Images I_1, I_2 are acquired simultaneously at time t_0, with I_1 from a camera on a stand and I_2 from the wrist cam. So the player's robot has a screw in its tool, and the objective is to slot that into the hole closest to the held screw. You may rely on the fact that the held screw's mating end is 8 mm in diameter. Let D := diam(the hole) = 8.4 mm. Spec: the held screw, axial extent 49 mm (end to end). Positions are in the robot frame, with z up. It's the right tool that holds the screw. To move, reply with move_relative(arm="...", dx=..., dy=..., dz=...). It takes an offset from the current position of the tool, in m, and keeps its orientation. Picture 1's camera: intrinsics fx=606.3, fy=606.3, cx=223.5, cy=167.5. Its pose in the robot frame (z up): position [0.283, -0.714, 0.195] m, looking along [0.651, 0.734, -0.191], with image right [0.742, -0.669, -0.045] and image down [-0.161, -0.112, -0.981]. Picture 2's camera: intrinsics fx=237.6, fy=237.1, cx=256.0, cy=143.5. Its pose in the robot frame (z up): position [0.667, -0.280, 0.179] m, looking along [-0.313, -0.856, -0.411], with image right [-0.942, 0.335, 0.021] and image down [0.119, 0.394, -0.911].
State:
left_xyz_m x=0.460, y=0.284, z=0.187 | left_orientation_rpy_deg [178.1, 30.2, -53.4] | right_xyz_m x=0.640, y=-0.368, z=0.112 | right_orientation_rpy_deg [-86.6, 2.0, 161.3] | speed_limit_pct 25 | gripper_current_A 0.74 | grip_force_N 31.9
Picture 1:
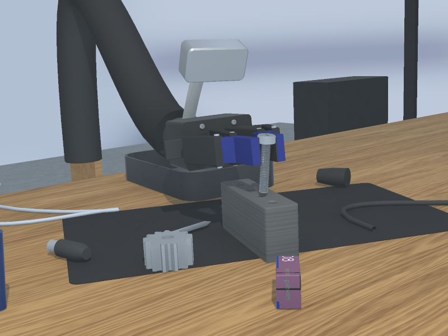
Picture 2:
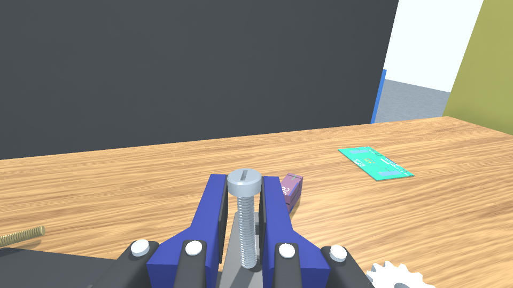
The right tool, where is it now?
x=0.640, y=-0.368, z=0.112
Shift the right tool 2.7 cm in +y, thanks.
move_relative(arm="right", dx=0.000, dy=0.027, dz=0.000)
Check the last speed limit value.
25%
